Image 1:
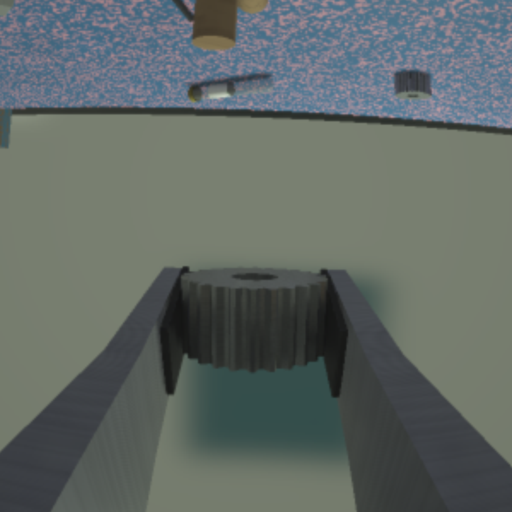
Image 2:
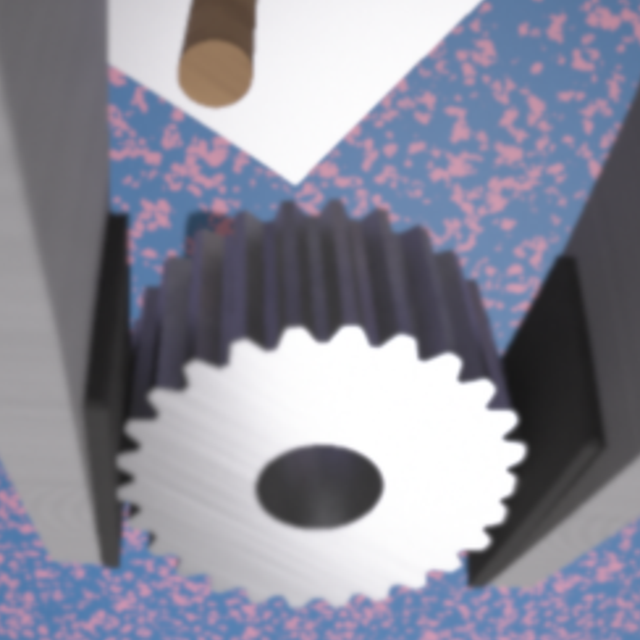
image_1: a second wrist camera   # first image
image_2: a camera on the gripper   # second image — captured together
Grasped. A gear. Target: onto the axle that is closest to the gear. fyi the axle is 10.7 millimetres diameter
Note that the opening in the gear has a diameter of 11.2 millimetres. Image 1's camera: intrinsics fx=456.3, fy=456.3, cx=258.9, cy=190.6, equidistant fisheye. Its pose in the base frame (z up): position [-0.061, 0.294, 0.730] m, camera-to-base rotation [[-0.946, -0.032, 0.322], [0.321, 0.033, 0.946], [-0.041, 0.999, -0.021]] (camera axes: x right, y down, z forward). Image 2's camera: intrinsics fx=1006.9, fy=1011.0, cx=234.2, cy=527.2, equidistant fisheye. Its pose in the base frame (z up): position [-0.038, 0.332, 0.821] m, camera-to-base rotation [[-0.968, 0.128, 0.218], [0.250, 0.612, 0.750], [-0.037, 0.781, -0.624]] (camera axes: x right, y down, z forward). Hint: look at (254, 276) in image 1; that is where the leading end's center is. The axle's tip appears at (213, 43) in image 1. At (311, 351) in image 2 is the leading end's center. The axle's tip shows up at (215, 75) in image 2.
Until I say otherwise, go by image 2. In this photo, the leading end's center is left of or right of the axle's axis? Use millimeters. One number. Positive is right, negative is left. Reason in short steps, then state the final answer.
Leading end at (311, 351), axle at (215, 75)
Gap along the axis ≈ 55.8 mm
Pushed straight on, it lands at (303, 90)
Its miss has a component of 88.7 px right
Scale that way ≈ 7.23 px/mm
Offset = 88.7 / 7.23 = 12.3 mm
So: 12.3
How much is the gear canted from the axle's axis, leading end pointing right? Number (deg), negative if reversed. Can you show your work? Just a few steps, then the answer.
Leading end at (311, 351)
10 mm back along its center line: (316, 424)
If it were straight, that would be at (313, 425)
The difference has a component of 3.0 px right
At about 11.14 px/mm, that's 3.0 / 11.14 = 0.3 mm
Its rear end leans asin(0.3 / 10) = 2° that way, so its leading end points left
So: -2
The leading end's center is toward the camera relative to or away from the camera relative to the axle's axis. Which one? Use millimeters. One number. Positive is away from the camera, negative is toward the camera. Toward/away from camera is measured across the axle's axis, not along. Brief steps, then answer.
Image 2: leading end at (311, 351), axle at (215, 75)
Image 1: leading end at (254, 276), axle at (213, 43)
Let g be the gap along the axis, d the offset away from image 2's camera, and s the offset to the right in image 2
s ≈ 12.3 mm
In image 2 it looks 24.9 mm out along the axis: 0.44 g + 0.9 d - 0.09 s = 24.9
In image 1 it looks 52.5 mm out along the axis: 0.94 g + 0.33 d - 0.06 s = 52.5
Solving: g = 56.1 mm, d = 1.5 mm
So: 1.5
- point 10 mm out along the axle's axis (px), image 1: (211, 82)
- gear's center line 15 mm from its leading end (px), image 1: (253, 337)
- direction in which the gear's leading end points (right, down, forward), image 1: [0.02, -1.00, 0.04]
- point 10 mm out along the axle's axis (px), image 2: (211, 108)
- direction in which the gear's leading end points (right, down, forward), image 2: [0.01, -0.77, 0.64]
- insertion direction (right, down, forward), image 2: [0.04, -0.78, 0.62]
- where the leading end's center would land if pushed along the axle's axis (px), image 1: (264, 46)
